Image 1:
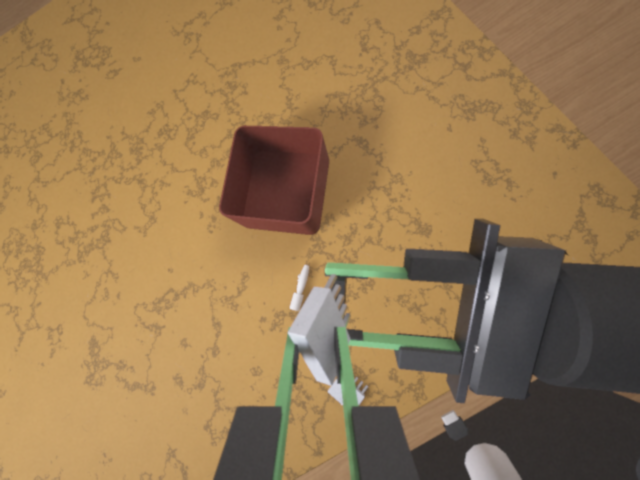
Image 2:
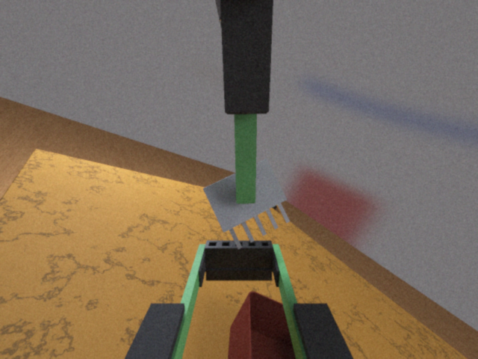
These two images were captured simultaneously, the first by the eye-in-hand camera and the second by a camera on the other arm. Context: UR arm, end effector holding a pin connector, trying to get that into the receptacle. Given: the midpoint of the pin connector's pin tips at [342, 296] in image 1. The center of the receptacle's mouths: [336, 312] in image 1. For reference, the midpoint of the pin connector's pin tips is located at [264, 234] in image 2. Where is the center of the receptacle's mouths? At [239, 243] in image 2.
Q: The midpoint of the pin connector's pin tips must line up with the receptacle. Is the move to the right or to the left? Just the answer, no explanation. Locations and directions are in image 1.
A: Left
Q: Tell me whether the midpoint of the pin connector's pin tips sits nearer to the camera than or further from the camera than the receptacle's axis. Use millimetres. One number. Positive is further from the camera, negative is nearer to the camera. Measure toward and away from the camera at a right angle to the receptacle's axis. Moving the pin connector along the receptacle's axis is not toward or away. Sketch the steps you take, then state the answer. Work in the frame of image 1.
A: Image 1: leading end at [342, 296], receptacle at [336, 312]
Image 2: leading end at [264, 234], receptacle at [239, 243]
Let g be the gap along the axis, d the offset away from image 1's camera, and s the offset to the right in image 1
s ≈ 1.4 mm
In image 1 it looks -9.1 mm out along the axis: 0.5 g + 0.87 d - 0.01 s = -9.1
In image 2 it looks 5.1 mm out along the axis: 0.86 g + 0.07 d - 0.5 s = 5.1
Solving: g = 8.0 mm, d = -15.0 mm
=> -15.0
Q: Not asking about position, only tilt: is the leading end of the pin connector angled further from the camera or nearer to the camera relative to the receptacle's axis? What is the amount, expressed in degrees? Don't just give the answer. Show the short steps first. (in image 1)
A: Leading end at [342, 296]
30 mm back along its center line: [319, 343]
If it were straight, that would be at [336, 325]
The difference has a component of 26.3 px further from the camera
At about 1.86 px/mm, that's 26.3 / 1.86 = 14.1 mm
Its back end leans asin(14.1 / 30) = 28° that way, so its leading end points nearer to the camera
=> Nearer, 28 deg
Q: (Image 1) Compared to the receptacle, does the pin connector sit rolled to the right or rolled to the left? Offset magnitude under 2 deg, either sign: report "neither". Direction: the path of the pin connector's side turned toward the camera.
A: Left
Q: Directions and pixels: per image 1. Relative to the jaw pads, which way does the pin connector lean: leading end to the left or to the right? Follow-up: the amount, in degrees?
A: Right, 24 deg
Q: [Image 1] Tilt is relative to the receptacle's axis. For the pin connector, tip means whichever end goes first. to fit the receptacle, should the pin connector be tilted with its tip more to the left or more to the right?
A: left
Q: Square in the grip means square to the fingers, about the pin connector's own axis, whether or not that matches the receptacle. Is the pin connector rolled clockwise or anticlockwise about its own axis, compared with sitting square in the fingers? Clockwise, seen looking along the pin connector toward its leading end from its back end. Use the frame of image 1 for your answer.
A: Anticlockwise
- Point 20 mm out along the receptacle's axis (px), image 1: [332, 331]
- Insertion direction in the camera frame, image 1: [0.17, -0.25, 0.95]
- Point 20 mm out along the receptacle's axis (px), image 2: [239, 213]
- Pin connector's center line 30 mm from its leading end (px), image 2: [241, 188]
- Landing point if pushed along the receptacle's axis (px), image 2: [263, 247]
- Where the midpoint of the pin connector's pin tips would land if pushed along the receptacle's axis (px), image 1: [343, 290]
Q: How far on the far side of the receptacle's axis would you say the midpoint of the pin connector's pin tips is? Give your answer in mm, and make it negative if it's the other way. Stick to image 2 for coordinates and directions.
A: -2.6
